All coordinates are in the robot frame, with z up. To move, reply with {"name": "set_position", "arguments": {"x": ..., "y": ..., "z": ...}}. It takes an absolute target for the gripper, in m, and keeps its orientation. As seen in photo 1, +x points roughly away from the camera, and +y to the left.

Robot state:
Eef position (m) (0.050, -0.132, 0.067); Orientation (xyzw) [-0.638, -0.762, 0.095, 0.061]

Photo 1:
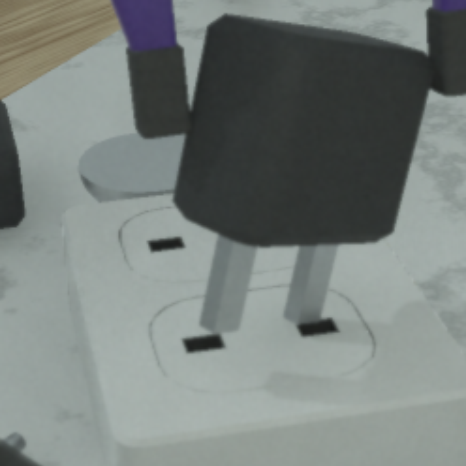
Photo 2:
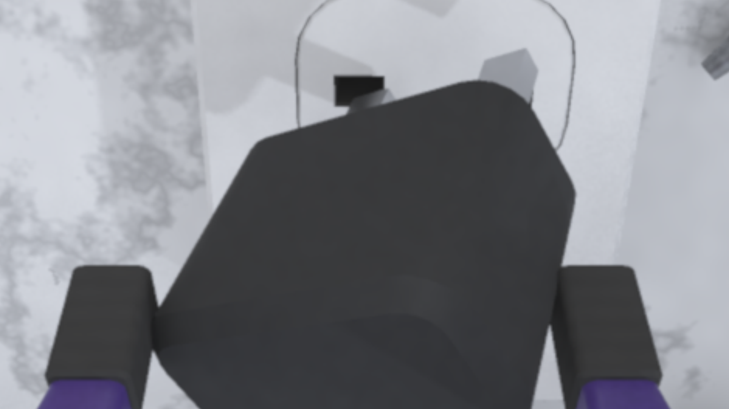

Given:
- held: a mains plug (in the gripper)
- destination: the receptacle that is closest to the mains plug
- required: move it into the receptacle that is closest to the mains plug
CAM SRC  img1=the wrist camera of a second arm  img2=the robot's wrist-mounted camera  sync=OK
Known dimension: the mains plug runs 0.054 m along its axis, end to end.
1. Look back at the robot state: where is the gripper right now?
(0.050, -0.132, 0.067)

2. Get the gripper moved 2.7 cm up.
{"name": "set_position", "arguments": {"x": 0.050, "y": -0.132, "z": 0.094}}

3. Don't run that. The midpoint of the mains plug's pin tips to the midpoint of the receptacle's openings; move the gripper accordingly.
{"name": "set_position", "arguments": {"x": 0.054, "y": -0.132, "z": 0.062}}
